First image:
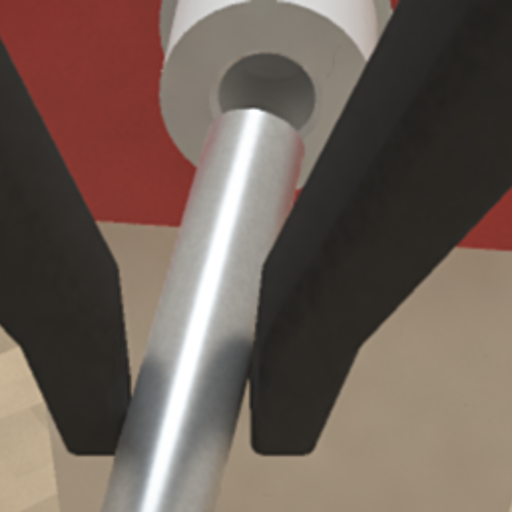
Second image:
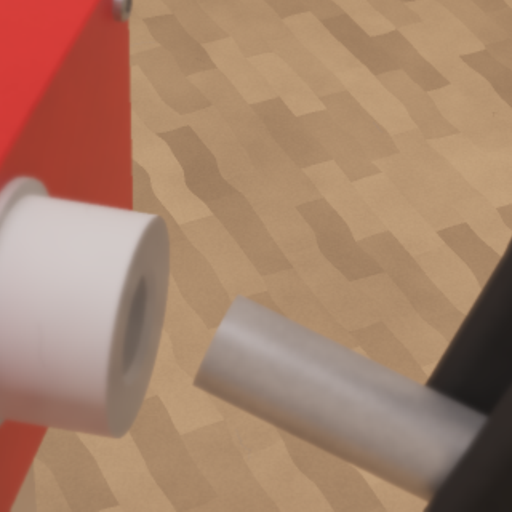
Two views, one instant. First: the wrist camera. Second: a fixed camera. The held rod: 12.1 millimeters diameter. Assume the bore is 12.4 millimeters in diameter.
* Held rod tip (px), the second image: (216, 339)
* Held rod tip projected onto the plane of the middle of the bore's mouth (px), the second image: (138, 326)
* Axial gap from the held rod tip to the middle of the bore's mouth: 9.6 mm
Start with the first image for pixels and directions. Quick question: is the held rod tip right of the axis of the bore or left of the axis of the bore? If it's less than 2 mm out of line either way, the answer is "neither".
neither
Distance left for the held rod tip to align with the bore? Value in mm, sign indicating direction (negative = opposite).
-0.6
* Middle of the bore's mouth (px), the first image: (266, 102)
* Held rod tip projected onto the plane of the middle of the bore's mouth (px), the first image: (262, 98)
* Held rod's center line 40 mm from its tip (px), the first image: (177, 435)
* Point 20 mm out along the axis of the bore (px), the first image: (253, 202)
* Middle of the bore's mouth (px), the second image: (139, 326)
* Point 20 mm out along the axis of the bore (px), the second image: (301, 354)
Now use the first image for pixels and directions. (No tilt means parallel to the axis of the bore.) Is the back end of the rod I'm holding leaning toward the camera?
No.
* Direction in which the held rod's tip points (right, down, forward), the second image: [-0.90, -0.44, 0.02]
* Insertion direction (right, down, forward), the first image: [0.11, -0.80, 0.59]
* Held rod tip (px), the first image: (255, 144)
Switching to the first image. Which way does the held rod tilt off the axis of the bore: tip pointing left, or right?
Right
